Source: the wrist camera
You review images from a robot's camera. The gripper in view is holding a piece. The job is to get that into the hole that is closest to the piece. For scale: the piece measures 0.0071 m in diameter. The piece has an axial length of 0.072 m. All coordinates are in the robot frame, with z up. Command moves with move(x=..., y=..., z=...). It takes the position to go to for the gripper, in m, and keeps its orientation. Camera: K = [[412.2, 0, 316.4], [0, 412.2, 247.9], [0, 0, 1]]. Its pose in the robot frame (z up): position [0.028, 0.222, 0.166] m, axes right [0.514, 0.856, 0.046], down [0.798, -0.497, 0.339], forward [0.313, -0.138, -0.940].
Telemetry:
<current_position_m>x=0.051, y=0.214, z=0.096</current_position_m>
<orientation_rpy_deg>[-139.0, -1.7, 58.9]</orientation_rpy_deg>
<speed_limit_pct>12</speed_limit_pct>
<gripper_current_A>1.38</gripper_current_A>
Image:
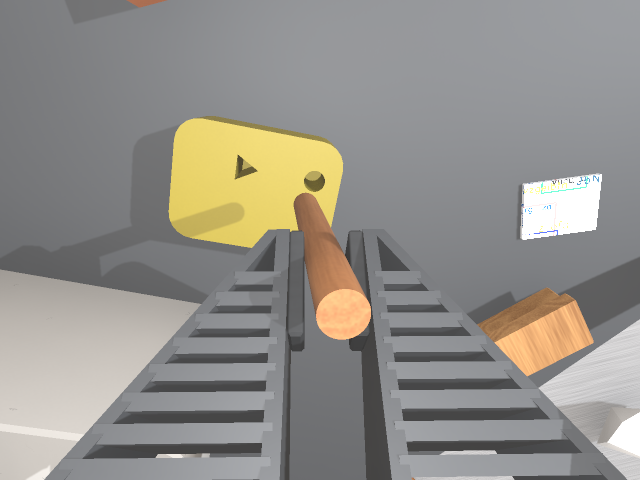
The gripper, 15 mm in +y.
move(x=0.051, y=0.229, z=0.096)

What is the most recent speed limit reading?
12%

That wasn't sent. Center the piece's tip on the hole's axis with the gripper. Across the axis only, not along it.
move(x=0.051, y=0.218, z=0.096)
